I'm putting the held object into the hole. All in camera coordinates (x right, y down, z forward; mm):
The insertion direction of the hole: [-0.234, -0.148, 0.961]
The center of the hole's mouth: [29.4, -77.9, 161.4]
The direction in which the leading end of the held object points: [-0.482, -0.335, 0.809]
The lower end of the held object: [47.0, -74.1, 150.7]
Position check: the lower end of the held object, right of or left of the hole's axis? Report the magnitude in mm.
right, 14 mm
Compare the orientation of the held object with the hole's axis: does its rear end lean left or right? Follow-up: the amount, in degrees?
right, 16°
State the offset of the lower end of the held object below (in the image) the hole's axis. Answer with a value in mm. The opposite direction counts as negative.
2
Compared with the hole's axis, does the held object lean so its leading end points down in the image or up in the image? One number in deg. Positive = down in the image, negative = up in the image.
-12
